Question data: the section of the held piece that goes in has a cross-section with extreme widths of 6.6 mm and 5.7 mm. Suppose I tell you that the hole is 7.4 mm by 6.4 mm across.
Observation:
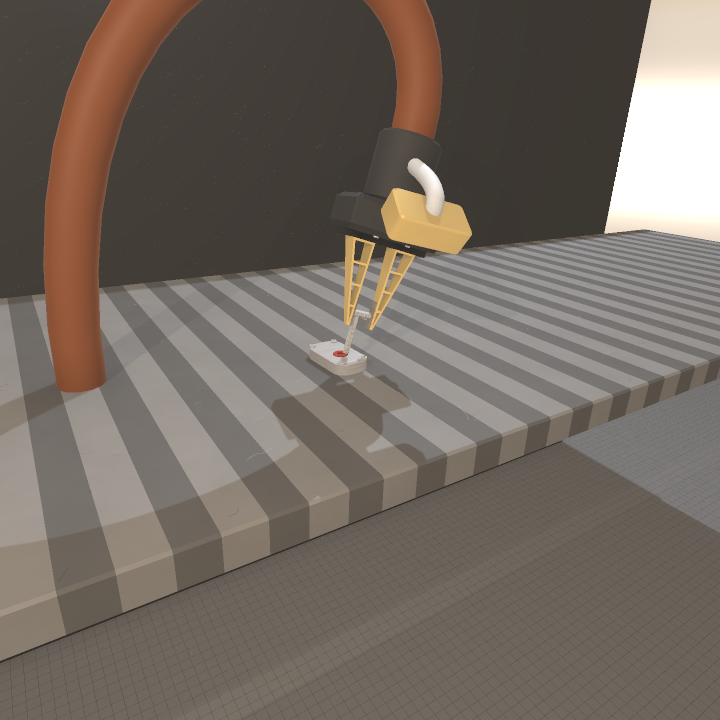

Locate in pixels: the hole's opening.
[340, 353]
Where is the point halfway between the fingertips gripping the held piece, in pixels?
[358, 326]
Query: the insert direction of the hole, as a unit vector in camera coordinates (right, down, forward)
[-0.03, 0.92, 0.39]
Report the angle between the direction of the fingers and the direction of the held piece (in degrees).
0 degrees
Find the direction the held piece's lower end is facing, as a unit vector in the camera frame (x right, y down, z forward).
[-0.27, 0.94, 0.19]
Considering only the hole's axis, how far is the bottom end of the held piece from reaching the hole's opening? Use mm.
2.7 mm
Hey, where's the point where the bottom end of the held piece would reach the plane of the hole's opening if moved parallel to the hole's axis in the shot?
[345, 355]
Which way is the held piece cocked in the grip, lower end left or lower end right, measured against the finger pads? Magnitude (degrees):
0 degrees
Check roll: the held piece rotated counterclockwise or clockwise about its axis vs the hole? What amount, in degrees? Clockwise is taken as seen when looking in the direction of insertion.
Hard to tell from this view: somewhere between 39 degrees clockwise and 30 degrees counterclockwise. I'd look again from closer, or from another side.
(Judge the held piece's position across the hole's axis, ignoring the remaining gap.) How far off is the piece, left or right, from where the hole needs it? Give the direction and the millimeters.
4.9 mm right
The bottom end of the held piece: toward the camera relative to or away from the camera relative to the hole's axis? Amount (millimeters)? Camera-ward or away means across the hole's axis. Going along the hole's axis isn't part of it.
Unclear from this view: probably between 14.0 mm toward and 3.0 mm toward. I'd look again from closer, or from another side.
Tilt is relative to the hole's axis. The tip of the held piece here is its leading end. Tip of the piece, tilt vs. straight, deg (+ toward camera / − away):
11°
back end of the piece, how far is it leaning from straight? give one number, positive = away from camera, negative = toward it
+11°
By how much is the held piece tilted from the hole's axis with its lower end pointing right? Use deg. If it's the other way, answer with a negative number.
-14
